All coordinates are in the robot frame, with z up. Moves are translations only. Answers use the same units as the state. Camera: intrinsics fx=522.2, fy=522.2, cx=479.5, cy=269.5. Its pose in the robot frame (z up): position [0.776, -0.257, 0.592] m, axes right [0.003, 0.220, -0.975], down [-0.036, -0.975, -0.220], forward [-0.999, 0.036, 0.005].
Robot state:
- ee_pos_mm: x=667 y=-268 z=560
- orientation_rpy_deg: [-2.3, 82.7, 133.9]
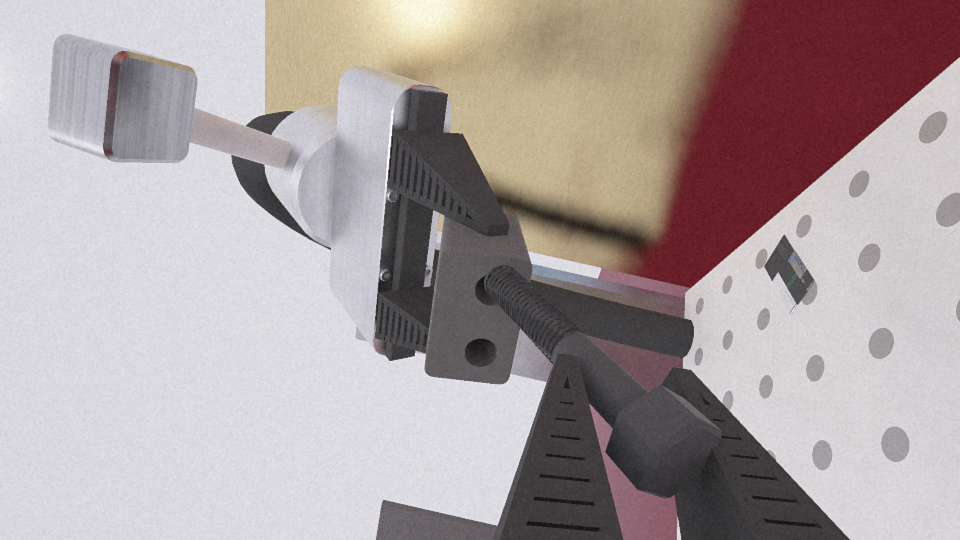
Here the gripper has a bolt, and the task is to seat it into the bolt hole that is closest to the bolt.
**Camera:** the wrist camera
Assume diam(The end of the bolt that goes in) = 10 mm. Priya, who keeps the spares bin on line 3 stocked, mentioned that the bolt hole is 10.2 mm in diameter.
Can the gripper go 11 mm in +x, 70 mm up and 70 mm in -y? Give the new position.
x=678 y=-338 z=630
